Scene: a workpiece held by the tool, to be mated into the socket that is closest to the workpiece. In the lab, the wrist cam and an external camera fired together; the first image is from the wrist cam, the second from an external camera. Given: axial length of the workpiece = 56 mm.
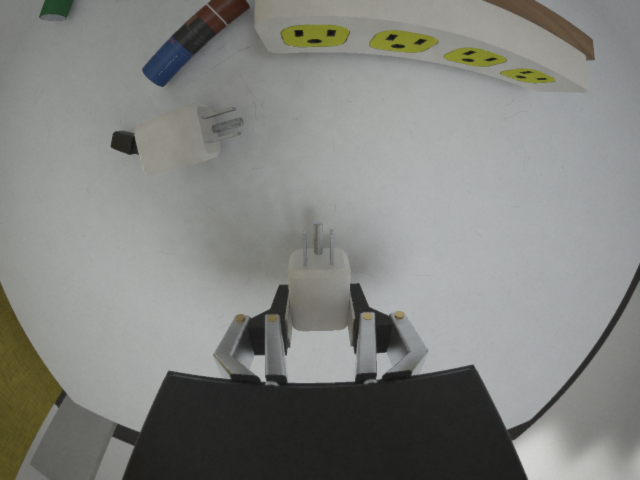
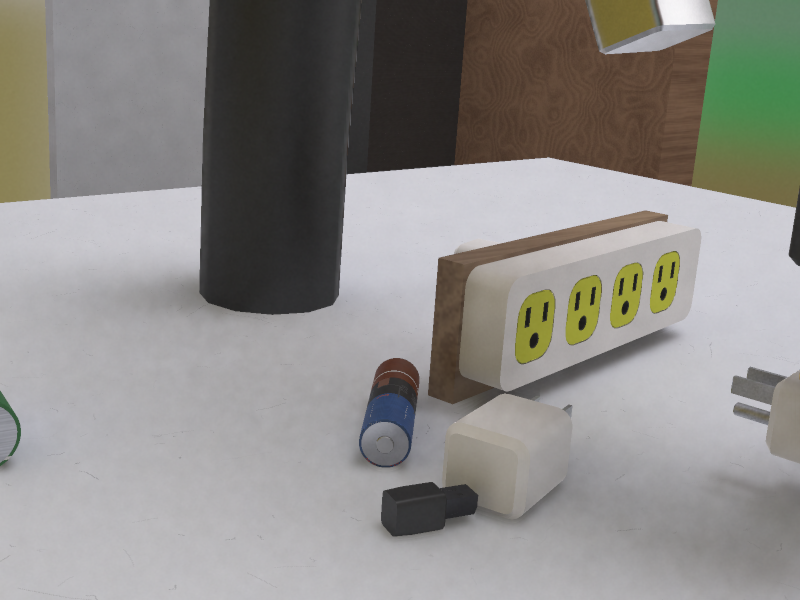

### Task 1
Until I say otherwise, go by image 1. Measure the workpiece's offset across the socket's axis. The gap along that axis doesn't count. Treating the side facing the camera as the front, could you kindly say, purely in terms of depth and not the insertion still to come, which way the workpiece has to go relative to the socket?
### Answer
Toward the front
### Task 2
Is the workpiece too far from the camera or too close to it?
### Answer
Too far from the camera, by 2.5 mm.
